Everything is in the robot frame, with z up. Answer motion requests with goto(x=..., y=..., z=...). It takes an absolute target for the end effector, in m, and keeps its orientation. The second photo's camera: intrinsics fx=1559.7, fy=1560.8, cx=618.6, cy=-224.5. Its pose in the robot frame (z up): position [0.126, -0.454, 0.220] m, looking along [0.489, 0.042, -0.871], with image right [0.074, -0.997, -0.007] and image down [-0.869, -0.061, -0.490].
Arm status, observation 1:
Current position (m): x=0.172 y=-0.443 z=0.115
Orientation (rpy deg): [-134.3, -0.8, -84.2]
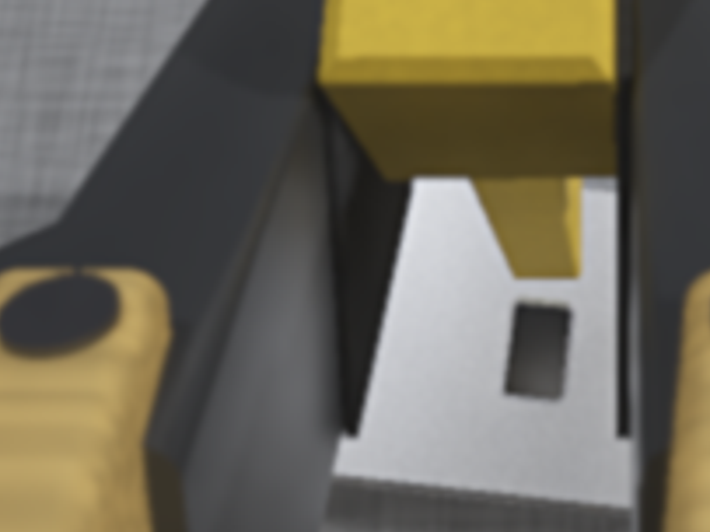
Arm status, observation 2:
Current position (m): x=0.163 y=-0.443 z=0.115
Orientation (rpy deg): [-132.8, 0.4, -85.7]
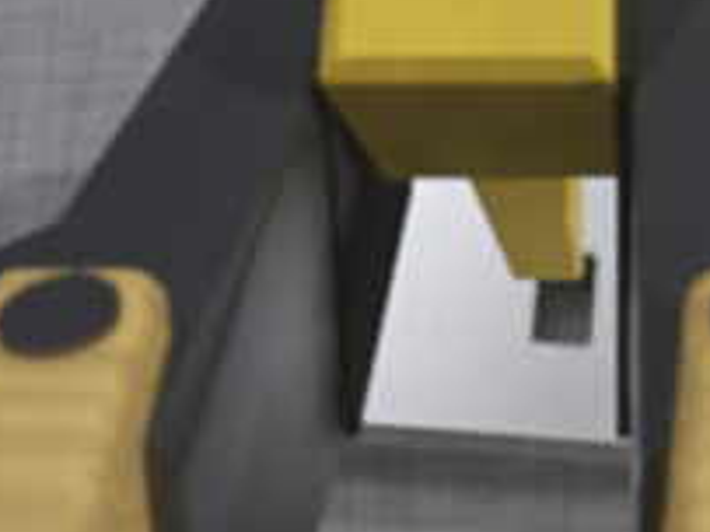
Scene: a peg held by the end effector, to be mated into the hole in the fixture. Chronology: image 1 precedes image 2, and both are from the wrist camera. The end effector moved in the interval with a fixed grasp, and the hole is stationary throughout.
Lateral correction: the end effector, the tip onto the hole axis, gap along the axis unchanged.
goto(x=0.164, y=-0.443, z=0.115)

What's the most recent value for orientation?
[-132.8, 0.4, -85.7]

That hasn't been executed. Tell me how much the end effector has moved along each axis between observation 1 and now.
x=-0.009 y=0.000 z=0.000

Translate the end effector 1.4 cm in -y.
goto(x=0.163, y=-0.457, z=0.115)
